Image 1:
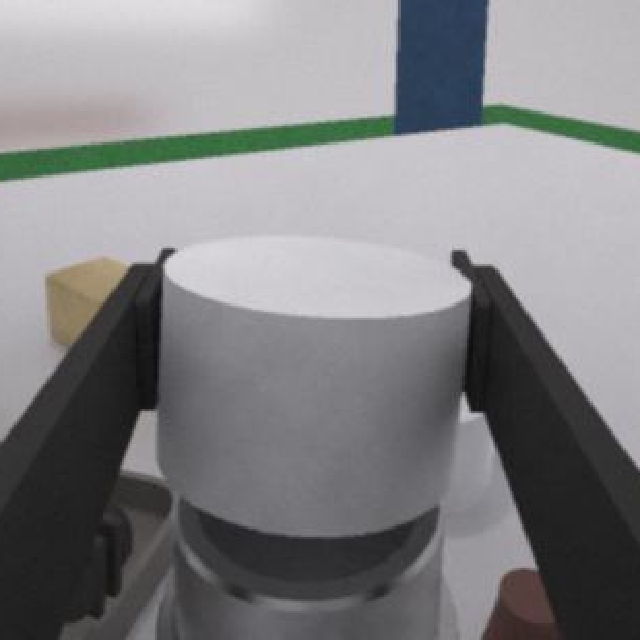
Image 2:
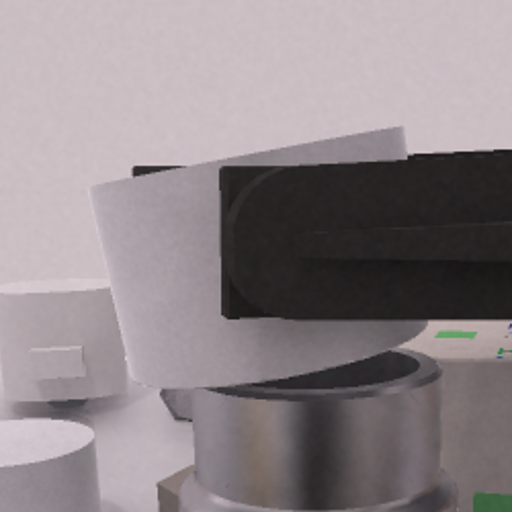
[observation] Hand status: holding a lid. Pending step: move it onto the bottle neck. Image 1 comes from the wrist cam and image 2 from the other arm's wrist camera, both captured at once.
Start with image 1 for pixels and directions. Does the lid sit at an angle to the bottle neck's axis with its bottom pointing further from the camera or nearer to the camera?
Nearer

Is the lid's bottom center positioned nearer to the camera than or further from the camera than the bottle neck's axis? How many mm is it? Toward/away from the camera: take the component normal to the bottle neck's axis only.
Further, 6.6 mm

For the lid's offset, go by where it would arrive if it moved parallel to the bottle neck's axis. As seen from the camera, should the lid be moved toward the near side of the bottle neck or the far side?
near

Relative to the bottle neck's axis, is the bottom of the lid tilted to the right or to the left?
Left

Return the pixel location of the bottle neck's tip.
(308, 492)

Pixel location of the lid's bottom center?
(306, 445)

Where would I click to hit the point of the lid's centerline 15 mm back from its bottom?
(312, 356)

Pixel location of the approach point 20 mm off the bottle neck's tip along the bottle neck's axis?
(309, 376)

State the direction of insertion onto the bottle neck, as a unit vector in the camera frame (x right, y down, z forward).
[-0.01, 0.98, 0.21]

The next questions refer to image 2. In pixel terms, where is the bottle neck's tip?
(315, 365)

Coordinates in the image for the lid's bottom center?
(278, 347)

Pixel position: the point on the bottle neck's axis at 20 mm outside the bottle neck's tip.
(313, 241)

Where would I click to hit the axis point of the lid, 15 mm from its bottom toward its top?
(261, 254)

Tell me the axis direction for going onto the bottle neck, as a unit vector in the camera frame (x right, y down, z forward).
[0.03, 0.94, 0.35]

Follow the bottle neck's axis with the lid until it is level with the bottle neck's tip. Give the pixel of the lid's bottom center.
(279, 369)

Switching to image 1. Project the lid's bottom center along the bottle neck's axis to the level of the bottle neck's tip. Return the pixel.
(305, 464)

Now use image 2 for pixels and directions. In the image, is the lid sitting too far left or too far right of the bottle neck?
Left

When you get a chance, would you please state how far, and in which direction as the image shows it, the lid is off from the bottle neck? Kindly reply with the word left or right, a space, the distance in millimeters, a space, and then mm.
left 6.0 mm

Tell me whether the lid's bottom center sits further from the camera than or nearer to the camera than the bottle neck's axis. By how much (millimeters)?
Nearer, 2.9 mm

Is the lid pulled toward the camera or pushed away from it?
pulled
